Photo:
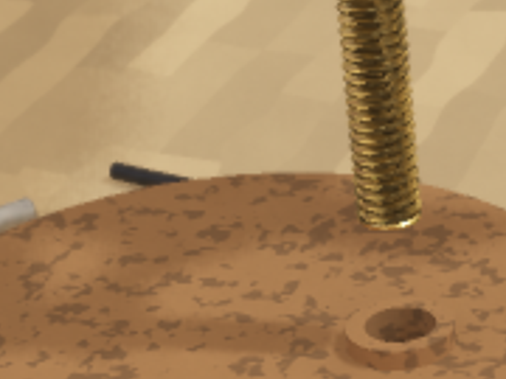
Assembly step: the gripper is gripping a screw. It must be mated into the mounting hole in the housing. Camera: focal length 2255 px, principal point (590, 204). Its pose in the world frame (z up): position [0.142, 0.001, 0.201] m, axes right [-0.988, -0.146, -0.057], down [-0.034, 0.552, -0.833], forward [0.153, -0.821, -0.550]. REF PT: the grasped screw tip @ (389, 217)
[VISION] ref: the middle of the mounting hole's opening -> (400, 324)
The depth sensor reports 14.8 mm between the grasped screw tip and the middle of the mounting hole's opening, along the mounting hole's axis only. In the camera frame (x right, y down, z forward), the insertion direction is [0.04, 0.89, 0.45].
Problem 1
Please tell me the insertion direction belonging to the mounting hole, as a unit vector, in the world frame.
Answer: [0.00, 0.12, -0.99]

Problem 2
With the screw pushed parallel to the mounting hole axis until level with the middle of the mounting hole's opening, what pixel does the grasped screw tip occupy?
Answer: (399, 324)

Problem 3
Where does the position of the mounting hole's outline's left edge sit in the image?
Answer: (364, 327)

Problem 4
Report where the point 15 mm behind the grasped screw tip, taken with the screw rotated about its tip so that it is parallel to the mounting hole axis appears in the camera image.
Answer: (379, 102)

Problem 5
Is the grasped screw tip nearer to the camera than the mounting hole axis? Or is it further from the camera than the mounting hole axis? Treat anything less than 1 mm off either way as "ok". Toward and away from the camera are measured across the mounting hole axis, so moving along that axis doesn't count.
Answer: ok

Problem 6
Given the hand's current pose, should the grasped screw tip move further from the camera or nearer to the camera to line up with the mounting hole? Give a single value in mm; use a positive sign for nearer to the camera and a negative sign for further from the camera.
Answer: 0.0

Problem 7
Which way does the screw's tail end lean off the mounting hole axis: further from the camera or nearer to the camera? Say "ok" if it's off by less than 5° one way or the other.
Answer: ok

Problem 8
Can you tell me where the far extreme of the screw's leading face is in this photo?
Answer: (388, 203)

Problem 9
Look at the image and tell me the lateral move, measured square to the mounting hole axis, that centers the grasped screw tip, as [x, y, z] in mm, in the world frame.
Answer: [-0.1, -0.1, 0.0]

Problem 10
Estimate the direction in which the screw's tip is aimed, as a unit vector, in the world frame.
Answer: [0.00, 0.12, -0.99]

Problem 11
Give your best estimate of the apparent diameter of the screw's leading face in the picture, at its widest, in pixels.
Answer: 64 px

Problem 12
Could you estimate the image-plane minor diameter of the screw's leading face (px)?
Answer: 28 px

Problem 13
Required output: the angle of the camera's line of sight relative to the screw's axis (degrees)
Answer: 63.4°
